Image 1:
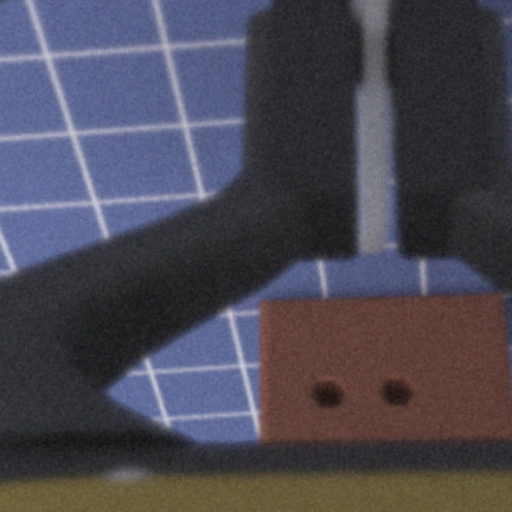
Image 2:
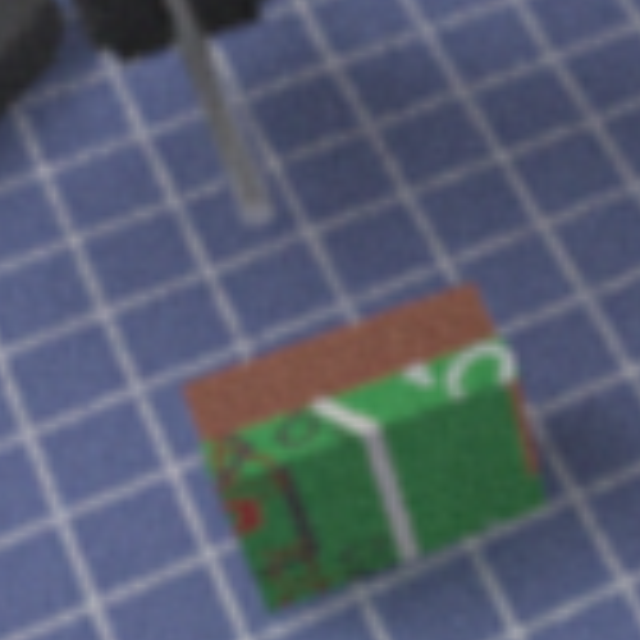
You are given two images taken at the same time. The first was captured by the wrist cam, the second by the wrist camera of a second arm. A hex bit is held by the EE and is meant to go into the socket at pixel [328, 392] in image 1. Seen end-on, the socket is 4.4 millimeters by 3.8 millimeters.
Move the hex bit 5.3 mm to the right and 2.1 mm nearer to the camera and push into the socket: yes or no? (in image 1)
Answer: No. That move goes the wrong way. Swing the hex bit's back end 7° further from the camera, pivoting on its tip. Shift the hex bit 5.3 mm to the left and 2.1 mm nearer to the camera. Then push it straight in.

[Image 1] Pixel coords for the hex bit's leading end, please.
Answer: (371, 240)

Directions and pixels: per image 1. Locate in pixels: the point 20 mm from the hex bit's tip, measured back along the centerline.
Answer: (372, 142)

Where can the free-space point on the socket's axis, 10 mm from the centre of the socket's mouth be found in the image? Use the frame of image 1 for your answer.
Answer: (326, 348)

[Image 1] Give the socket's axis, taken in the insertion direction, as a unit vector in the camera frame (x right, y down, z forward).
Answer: [0.01, 0.66, 0.75]

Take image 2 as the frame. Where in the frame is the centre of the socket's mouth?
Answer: (280, 405)

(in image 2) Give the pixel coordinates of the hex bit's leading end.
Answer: (260, 217)

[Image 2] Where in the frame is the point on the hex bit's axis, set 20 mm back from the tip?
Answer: (211, 90)

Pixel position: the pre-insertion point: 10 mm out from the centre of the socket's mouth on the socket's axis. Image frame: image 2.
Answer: (255, 338)

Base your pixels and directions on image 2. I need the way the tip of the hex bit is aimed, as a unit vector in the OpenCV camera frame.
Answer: [0.43, 0.78, -0.46]

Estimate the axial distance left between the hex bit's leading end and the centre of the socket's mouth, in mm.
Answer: 28.6

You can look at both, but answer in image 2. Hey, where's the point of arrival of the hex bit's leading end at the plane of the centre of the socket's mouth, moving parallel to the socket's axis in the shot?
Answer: (331, 398)

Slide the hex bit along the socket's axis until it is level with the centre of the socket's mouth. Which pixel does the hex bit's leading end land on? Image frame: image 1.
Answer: (370, 377)
